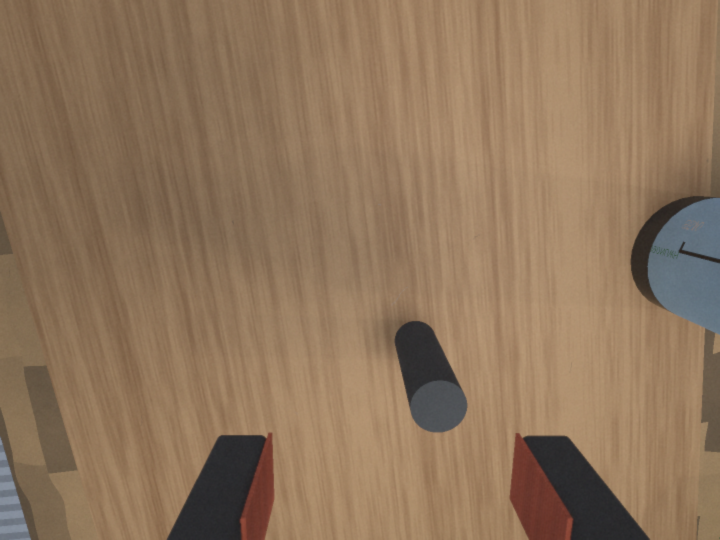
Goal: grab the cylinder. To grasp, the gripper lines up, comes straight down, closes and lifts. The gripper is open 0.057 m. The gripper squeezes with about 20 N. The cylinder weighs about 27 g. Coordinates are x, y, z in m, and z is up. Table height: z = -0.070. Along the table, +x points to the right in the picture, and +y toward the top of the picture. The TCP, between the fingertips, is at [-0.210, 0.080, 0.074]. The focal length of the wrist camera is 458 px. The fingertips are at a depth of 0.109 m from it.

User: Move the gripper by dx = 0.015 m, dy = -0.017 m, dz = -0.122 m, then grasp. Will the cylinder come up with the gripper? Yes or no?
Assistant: Yes
